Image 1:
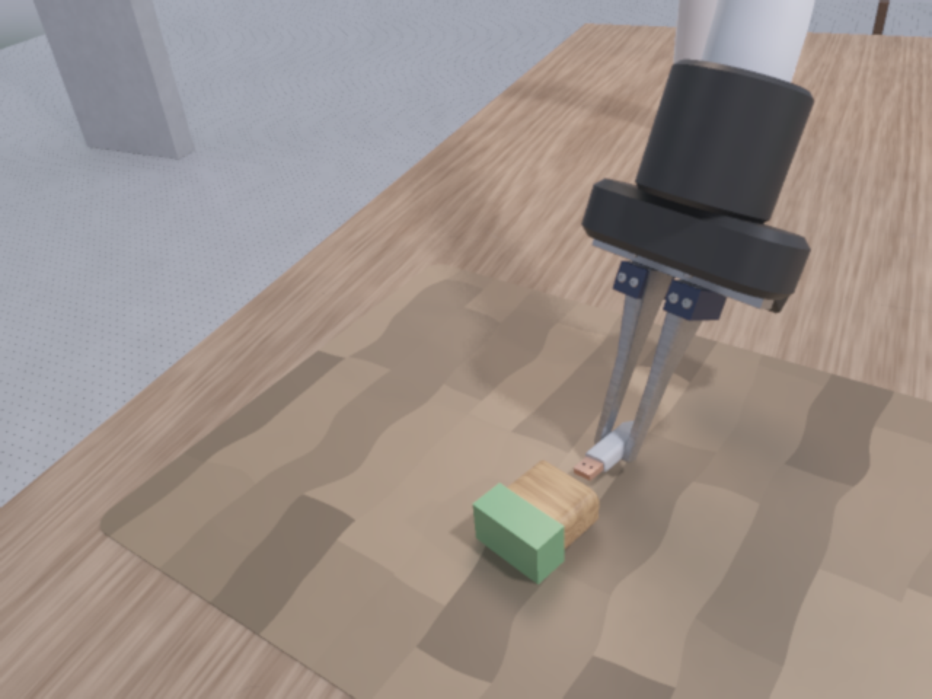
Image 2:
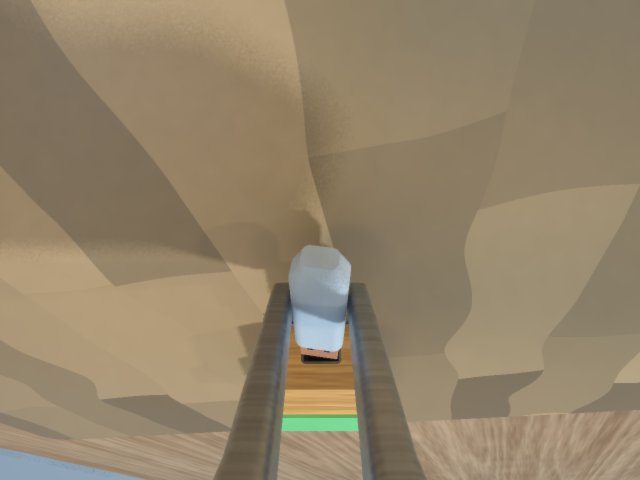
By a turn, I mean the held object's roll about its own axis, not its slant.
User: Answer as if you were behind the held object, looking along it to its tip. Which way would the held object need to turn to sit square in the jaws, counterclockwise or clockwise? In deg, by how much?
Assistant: 9° counterclockwise
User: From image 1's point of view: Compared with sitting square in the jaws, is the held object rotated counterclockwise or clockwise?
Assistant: counterclockwise
